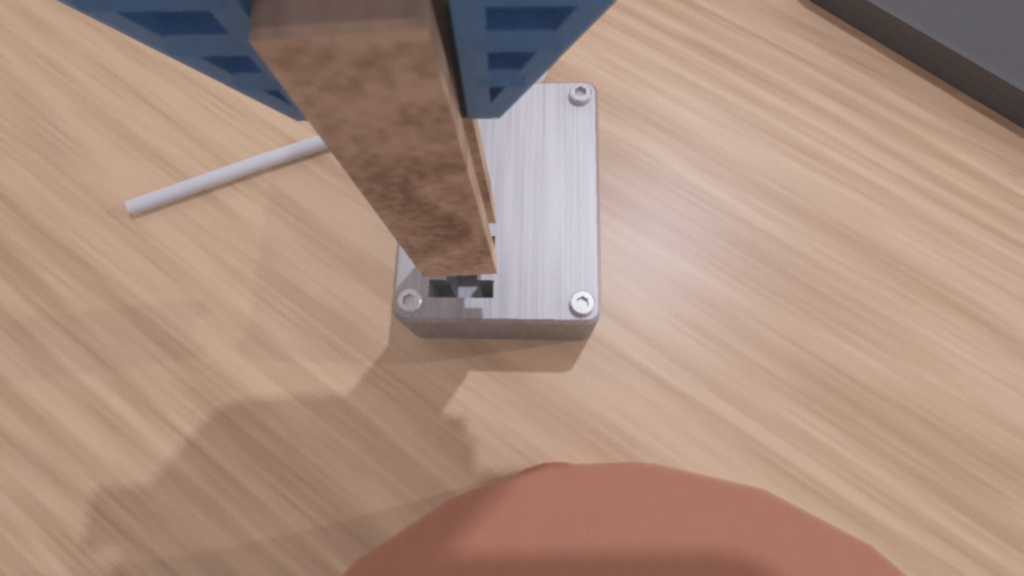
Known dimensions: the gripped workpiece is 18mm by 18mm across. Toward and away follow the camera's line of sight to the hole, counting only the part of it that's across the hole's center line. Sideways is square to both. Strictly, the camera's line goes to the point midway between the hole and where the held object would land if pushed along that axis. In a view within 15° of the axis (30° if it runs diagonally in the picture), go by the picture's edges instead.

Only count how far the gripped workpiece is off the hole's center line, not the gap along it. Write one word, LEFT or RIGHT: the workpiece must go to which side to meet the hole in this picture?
LEFT

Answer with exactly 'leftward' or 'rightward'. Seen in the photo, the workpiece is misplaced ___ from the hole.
rightward

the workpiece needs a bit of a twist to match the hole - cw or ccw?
cw
